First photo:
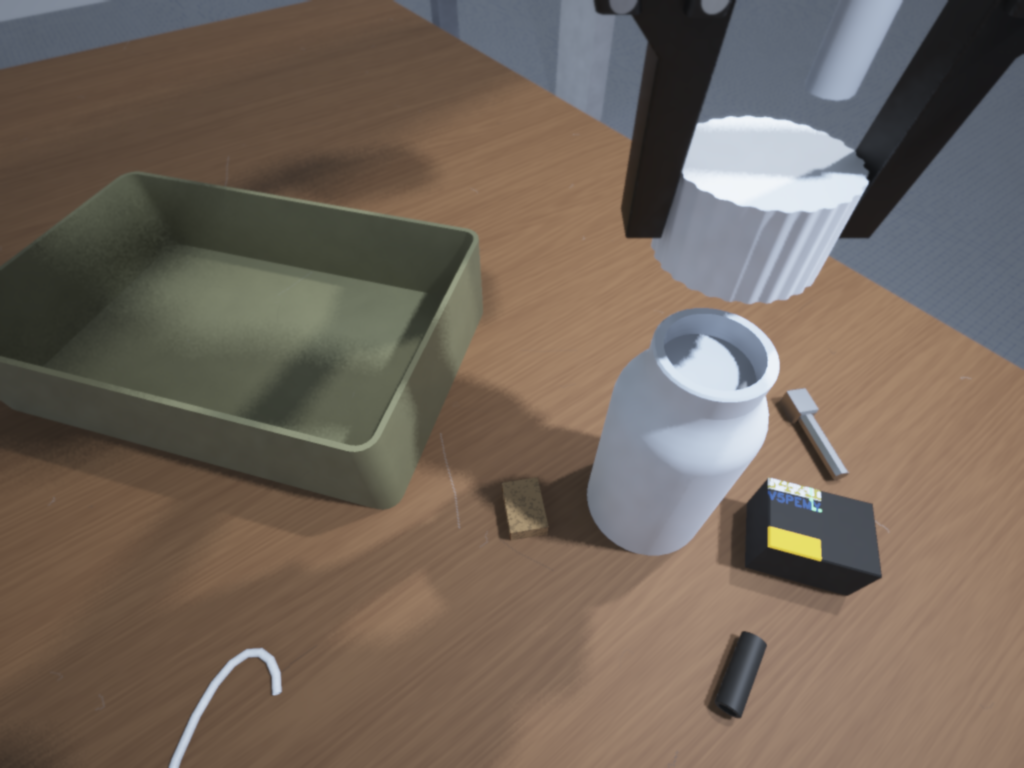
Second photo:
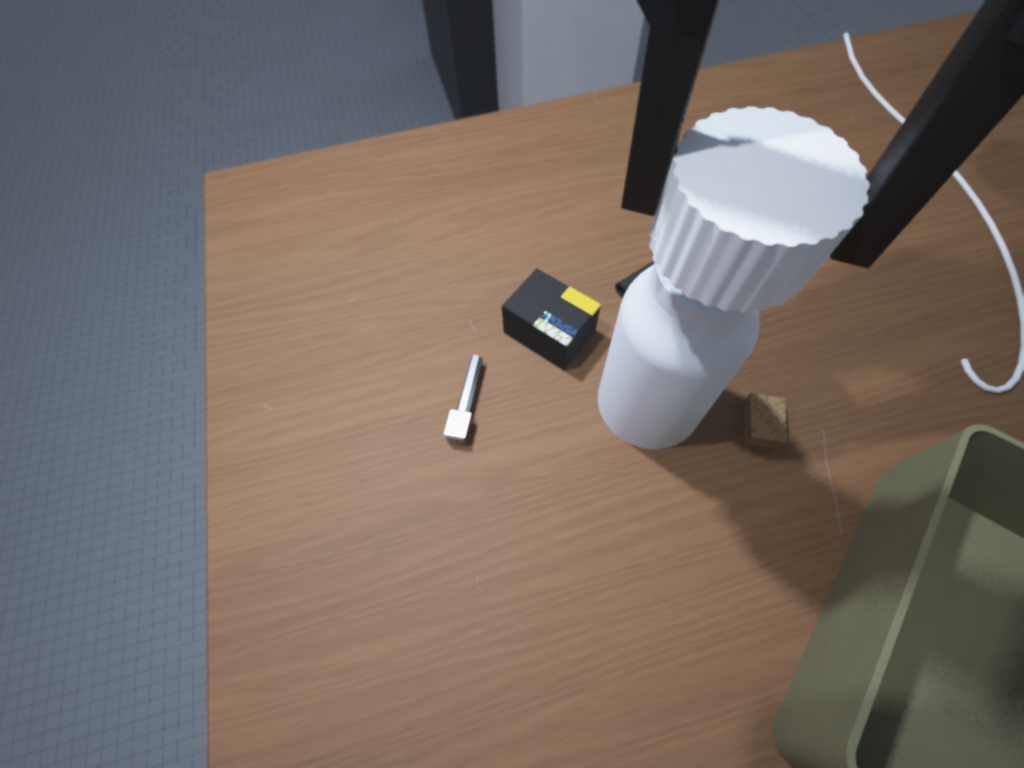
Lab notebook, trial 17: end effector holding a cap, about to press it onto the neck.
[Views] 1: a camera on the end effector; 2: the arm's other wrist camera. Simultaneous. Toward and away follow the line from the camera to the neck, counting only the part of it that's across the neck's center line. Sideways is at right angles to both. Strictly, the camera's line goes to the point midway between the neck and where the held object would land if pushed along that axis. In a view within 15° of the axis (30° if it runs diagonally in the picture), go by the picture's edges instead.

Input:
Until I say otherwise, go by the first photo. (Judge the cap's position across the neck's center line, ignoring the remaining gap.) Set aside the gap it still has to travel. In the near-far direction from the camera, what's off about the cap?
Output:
It's too far from the camera.

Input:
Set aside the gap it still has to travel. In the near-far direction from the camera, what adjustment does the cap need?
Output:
Move it nearer the camera.

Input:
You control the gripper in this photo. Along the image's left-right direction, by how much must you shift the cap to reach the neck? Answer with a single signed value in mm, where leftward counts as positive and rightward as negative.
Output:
-6.9 mm

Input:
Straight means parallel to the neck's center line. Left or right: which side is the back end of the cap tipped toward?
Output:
Left

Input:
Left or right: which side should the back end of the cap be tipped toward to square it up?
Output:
Right

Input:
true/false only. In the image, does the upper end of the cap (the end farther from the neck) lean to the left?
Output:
true
